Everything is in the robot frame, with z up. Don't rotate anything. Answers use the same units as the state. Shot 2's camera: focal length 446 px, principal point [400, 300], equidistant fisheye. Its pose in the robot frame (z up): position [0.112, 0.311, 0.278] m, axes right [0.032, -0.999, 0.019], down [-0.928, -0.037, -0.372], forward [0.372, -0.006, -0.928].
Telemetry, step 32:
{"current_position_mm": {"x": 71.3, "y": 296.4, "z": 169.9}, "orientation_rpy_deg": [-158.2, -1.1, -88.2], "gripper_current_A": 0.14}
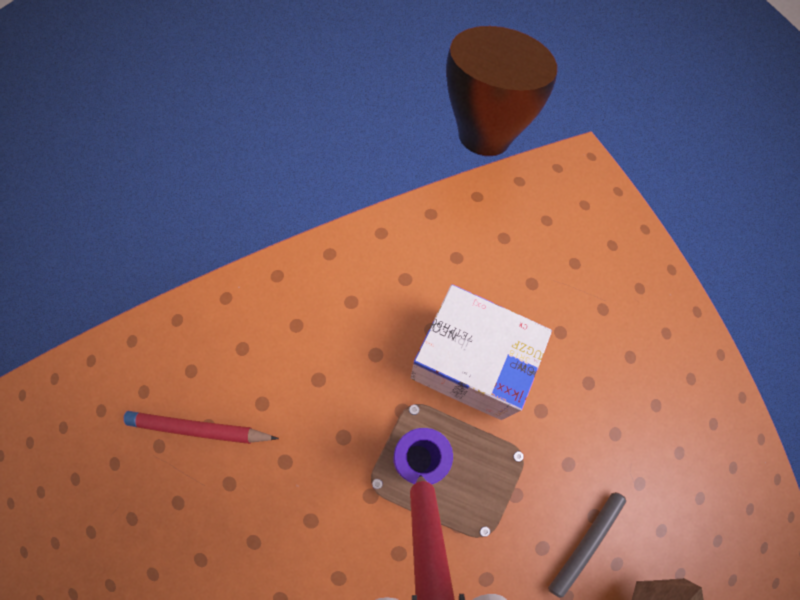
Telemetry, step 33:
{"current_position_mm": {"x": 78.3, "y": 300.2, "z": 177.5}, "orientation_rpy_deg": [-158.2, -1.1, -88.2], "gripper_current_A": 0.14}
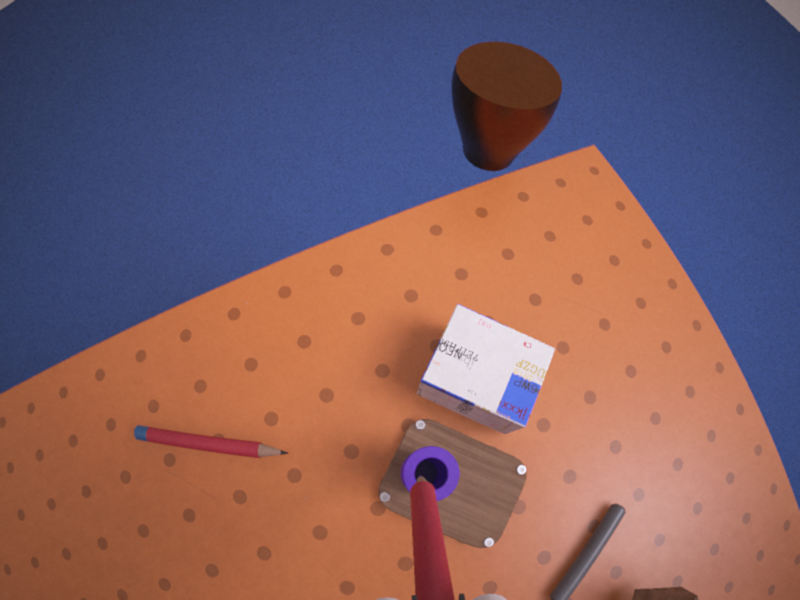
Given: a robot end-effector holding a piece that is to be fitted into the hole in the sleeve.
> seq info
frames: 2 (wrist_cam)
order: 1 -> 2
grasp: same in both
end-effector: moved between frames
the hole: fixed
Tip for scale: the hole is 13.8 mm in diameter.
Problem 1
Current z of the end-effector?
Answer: 177.5
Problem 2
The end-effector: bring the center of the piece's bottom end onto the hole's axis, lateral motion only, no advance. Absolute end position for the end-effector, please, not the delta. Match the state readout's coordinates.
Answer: {"x": 79.0, "y": 295.2, "z": 177.5}
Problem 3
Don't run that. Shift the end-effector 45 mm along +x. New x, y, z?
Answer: {"x": 123.3, "y": 300.2, "z": 177.5}
